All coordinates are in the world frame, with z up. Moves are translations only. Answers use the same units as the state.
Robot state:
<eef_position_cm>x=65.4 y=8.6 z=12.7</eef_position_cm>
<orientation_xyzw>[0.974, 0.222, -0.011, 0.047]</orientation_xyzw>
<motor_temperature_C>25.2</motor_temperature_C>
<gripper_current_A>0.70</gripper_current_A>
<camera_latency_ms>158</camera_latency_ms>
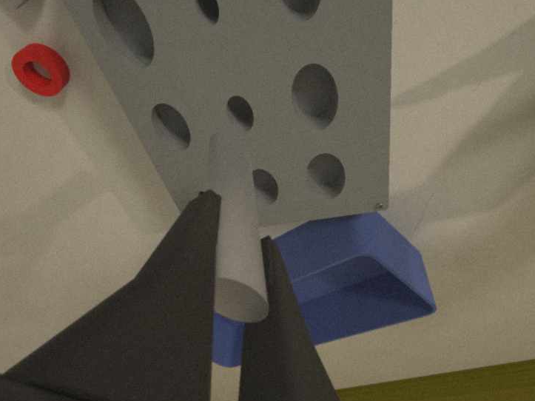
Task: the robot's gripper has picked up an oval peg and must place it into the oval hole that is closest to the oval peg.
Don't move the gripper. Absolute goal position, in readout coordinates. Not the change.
x=65.4 y=8.6 z=12.7
